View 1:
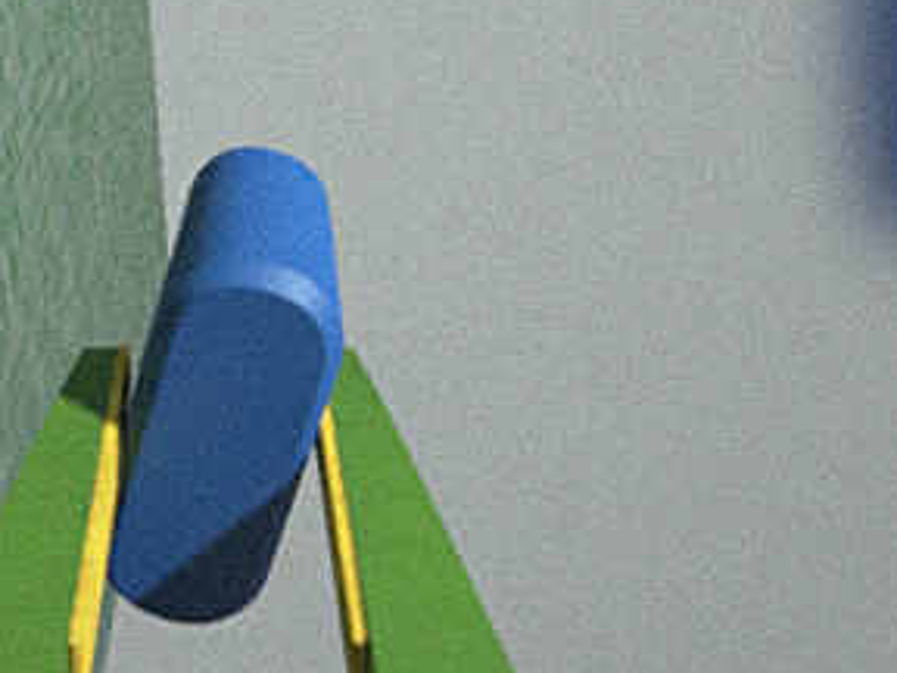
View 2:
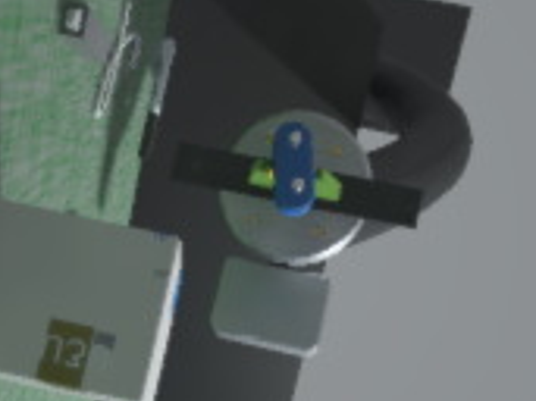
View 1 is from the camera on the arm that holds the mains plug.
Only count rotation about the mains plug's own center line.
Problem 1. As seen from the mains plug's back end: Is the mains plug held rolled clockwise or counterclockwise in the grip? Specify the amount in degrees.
Clockwise, 15°
